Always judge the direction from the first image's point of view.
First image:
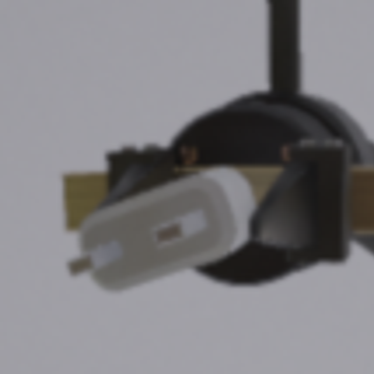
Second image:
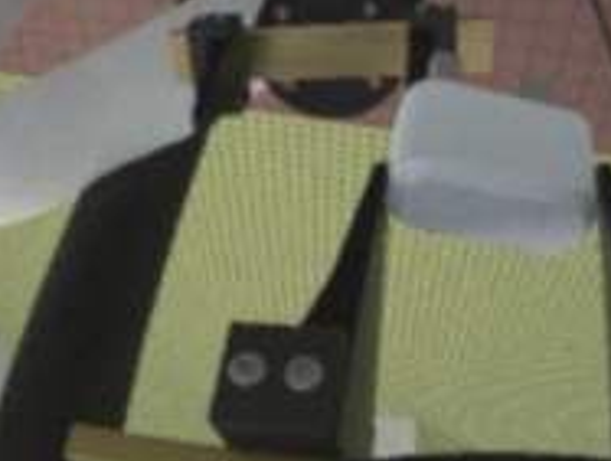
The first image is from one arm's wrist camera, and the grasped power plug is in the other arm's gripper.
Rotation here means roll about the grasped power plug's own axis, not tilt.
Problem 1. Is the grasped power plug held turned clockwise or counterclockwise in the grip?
counterclockwise
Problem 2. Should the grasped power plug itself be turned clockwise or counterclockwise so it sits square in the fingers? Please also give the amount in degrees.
clockwise, 17.8 deg
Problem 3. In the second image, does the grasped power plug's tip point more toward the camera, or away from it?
away
